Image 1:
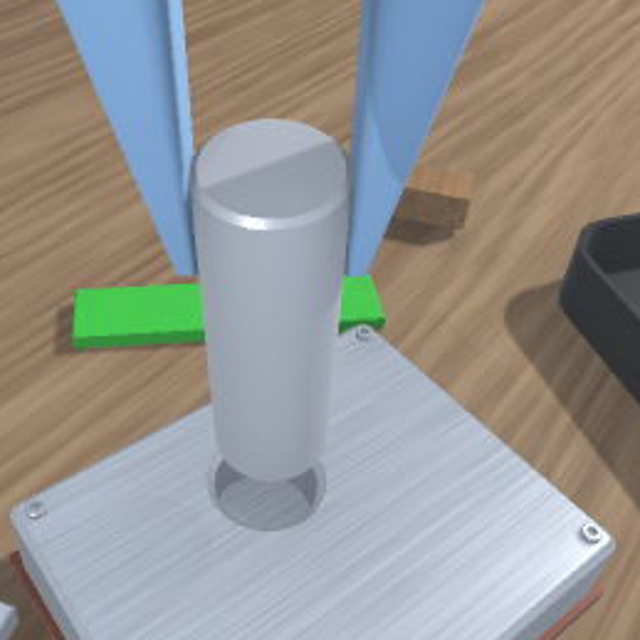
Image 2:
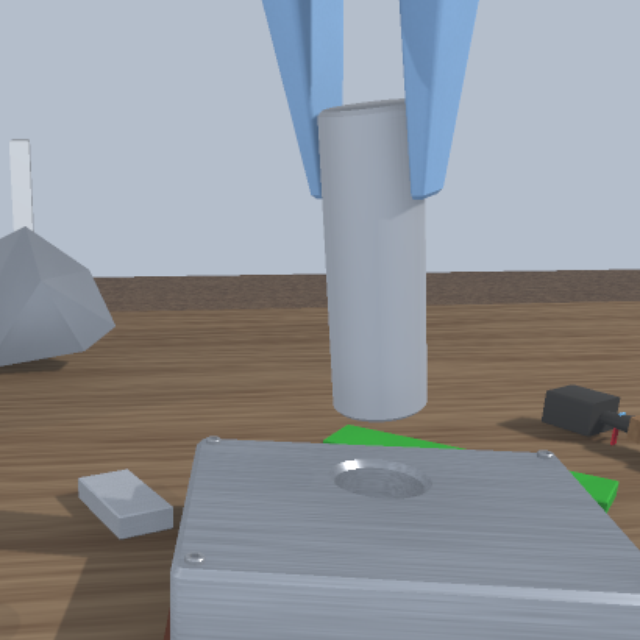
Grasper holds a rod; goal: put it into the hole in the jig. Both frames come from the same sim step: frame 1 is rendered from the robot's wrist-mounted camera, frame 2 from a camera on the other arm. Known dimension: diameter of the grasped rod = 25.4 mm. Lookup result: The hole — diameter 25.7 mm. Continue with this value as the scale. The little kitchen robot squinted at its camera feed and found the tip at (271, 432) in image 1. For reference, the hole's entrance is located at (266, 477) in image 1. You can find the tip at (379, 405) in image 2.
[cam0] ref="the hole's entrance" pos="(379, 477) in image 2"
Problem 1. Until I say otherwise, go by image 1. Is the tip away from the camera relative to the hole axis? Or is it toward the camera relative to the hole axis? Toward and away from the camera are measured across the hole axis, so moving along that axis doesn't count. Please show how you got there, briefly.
Image 1: tip at (271, 432), hole at (266, 477)
Image 2: tip at (379, 405), hole at (379, 477)
Let g be the gap along the axis, d the offset away from image 1's camera, and s the offset to the right in image 1
s ≈ 0.3 mm
In image 1 it looks 10.0 mm out along the axis: 0.58 g + 0.81 d = 10.0
In image 2 it looks 20.1 mm out along the axis: 0.93 g + 0.32 d - 0.2 s = 20.1
Solving: g = 23.1 mm, d = -4.2 mm
Answer: Toward

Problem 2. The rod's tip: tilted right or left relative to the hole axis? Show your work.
Tip at (271, 432)
50 mm back along its center line: (271, 288)
If it were straight, that would be at (286, 261)
The difference has a component of 12.6 px left
At about 5.48 px/mm, that's 12.6 / 5.48 = 2.3 mm
Its tail end leans asin(2.3 / 50) = 3° that way, so its tip points right
Answer: Right

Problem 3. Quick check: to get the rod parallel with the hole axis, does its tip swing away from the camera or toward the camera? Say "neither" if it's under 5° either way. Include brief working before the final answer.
If it were straight, the rod would be seen about 39° from end-on
It's seen about 31° from end-on
Its tail end leans 39 - 31 = 8° toward the camera, so its tip points away from the camera
Answer: Toward
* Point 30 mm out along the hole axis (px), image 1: (273, 397)
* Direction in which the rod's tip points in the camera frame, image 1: [0.01, 0.66, 0.75]
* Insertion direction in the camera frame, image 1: [-0.05, 0.76, 0.65]
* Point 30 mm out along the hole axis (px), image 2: (389, 379)
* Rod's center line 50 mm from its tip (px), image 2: (373, 225)
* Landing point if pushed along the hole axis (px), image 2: (372, 482)
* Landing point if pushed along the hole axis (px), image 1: (266, 492)

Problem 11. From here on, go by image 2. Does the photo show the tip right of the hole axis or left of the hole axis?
Left
